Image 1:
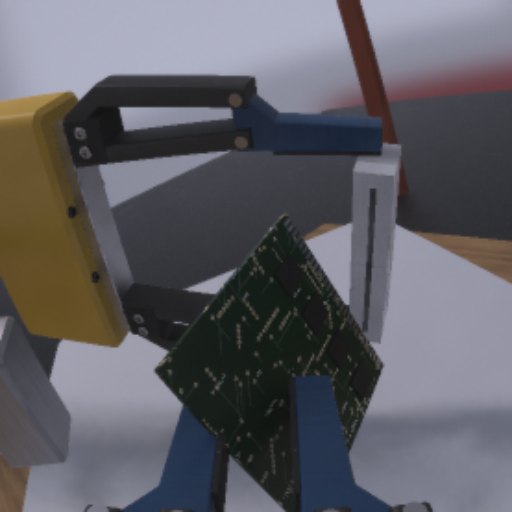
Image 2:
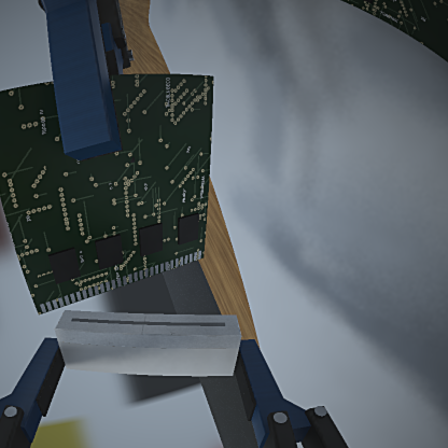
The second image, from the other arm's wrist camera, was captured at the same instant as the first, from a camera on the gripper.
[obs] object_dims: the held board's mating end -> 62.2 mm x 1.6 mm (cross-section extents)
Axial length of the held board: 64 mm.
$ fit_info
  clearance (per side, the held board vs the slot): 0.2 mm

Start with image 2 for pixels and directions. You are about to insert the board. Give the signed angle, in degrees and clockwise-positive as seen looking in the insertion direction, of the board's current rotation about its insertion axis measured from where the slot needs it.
-32°
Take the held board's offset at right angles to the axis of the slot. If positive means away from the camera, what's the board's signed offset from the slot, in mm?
-6 mm
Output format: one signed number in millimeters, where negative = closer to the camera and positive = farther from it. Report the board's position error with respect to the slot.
-6
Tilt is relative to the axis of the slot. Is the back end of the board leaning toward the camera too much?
Yes
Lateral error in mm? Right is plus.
-6 mm
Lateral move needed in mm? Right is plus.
6 mm
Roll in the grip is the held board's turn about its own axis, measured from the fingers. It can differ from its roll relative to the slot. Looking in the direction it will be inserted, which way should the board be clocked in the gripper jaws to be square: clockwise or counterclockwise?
Clockwise
